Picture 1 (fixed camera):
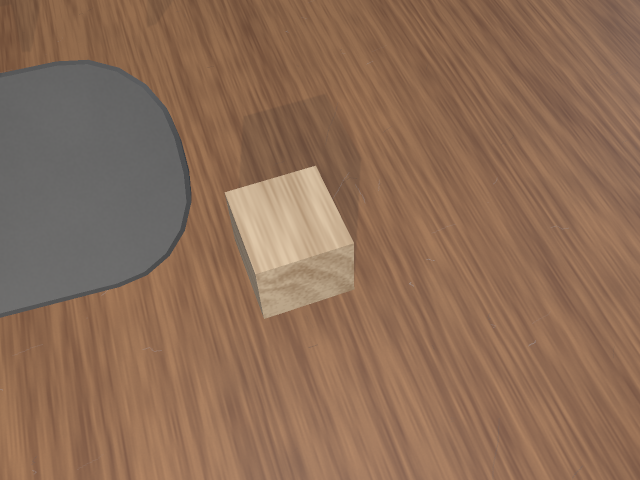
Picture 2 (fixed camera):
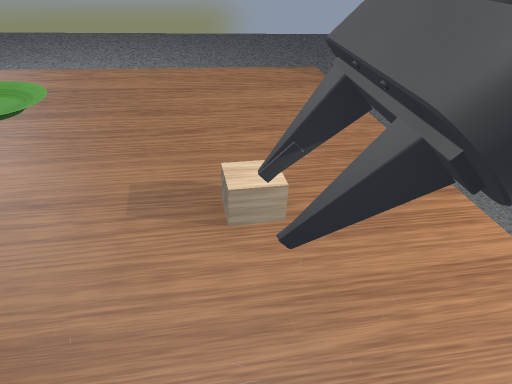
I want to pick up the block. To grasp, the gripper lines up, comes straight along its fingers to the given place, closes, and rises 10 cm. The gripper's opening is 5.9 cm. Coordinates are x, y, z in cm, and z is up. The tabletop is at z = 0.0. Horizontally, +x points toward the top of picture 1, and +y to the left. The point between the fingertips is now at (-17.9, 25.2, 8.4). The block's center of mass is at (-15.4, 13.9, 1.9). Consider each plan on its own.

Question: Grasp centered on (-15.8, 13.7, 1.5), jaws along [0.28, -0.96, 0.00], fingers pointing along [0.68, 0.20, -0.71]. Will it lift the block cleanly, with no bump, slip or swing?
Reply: Yes.

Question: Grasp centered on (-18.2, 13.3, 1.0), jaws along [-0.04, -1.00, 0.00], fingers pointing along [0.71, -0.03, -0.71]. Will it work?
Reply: No.

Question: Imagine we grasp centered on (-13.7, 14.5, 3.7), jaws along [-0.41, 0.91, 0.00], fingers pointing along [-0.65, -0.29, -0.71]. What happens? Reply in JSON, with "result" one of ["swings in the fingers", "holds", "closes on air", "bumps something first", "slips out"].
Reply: {"result": "holds"}
